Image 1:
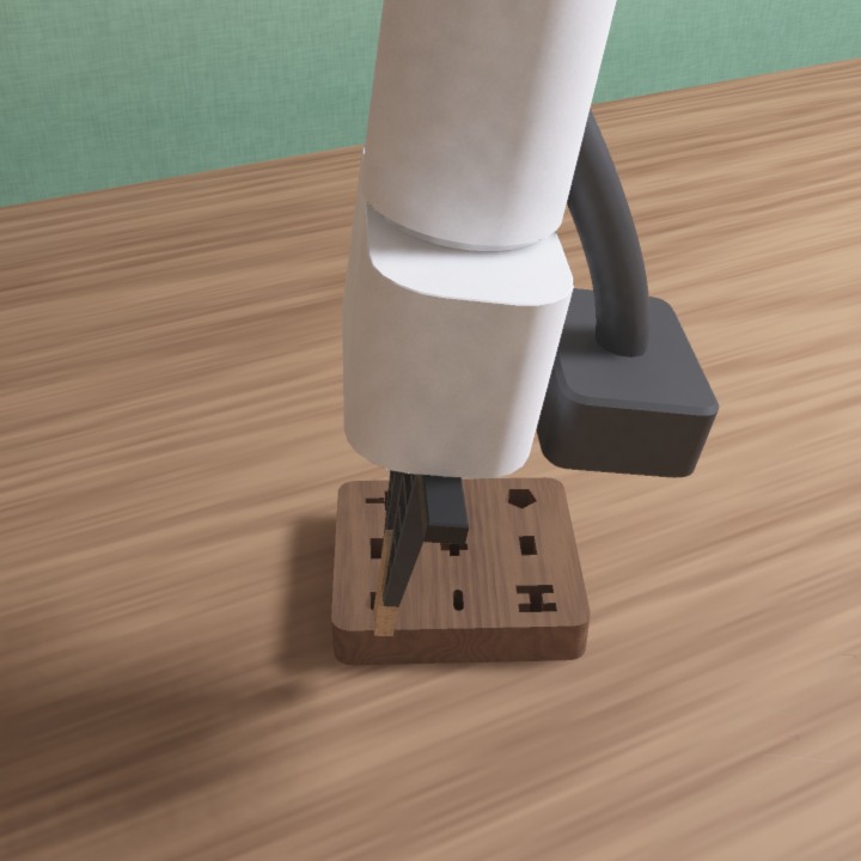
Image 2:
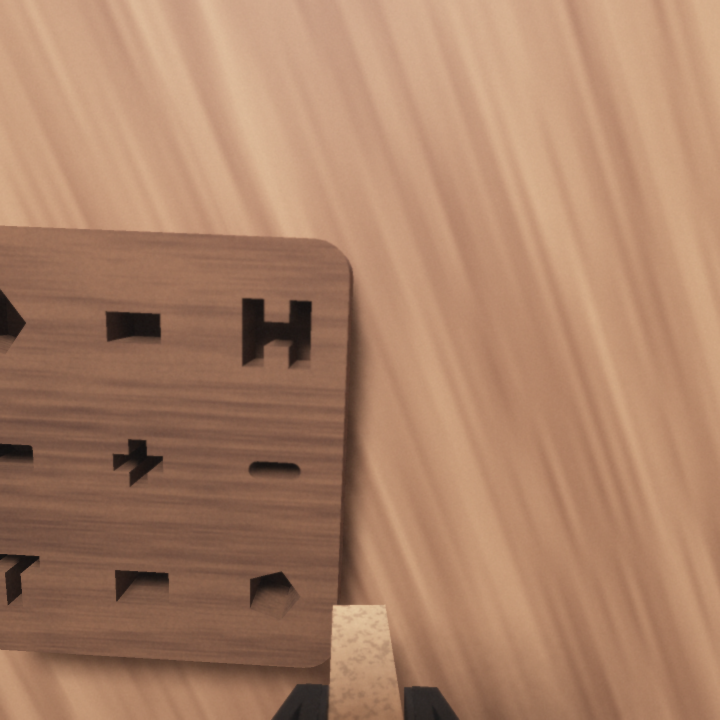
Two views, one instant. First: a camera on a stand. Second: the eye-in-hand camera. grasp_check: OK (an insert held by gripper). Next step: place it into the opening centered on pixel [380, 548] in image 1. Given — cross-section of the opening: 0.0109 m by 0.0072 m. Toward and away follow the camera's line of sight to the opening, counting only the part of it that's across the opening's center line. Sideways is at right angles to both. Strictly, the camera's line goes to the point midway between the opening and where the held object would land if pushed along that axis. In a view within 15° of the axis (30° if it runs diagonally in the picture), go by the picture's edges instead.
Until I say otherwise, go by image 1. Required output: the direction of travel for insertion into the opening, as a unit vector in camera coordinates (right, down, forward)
[-0.01, 0.81, 0.59]
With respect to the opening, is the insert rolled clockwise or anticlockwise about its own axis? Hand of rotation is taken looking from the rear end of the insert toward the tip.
Anticlockwise
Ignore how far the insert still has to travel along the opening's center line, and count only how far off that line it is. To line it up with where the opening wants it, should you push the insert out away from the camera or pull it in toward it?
Push out
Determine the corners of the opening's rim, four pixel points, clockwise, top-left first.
(370, 538), (390, 537), (390, 558), (369, 559)
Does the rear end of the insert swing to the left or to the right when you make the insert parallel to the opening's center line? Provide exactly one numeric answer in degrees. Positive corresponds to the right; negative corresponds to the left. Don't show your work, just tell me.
-7
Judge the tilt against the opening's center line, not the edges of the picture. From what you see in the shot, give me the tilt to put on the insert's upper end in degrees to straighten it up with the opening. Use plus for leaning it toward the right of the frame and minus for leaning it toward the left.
-7°
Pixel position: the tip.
(383, 624)
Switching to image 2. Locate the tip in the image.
(359, 620)
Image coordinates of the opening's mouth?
(142, 587)
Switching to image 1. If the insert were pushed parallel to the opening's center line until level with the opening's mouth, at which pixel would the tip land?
(383, 640)
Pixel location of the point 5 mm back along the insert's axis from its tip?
(384, 614)
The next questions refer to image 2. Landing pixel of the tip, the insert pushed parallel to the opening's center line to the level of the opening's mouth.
(360, 595)
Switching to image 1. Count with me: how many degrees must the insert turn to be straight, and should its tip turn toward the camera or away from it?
3 degrees, toward the camera.
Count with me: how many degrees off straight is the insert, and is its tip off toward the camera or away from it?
3 degrees, away from the camera.
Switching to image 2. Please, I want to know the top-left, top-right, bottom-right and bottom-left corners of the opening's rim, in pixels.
(114, 569), (168, 572), (169, 605), (116, 602)
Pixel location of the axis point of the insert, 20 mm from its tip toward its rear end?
(363, 703)
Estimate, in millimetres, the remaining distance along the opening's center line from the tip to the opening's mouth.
7.2 mm
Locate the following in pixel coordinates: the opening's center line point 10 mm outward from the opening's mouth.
(115, 622)
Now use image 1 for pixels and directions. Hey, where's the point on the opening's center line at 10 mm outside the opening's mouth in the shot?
(379, 527)
